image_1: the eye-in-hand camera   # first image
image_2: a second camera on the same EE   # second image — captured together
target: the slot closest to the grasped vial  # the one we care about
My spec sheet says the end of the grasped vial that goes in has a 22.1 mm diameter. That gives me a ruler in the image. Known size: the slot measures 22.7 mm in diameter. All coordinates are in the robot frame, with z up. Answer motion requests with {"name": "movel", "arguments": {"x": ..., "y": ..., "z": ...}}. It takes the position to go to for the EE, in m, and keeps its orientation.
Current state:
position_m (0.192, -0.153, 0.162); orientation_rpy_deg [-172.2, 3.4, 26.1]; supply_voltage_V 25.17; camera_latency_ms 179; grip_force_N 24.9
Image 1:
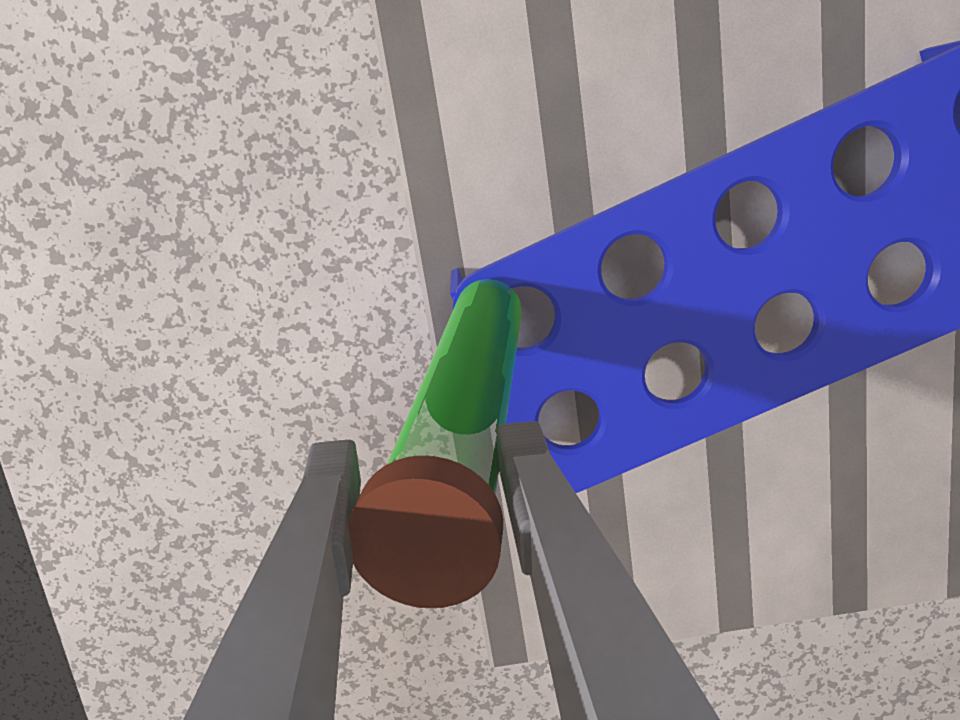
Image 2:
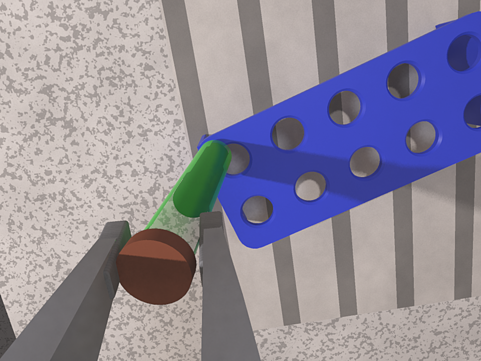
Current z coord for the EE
0.162 m
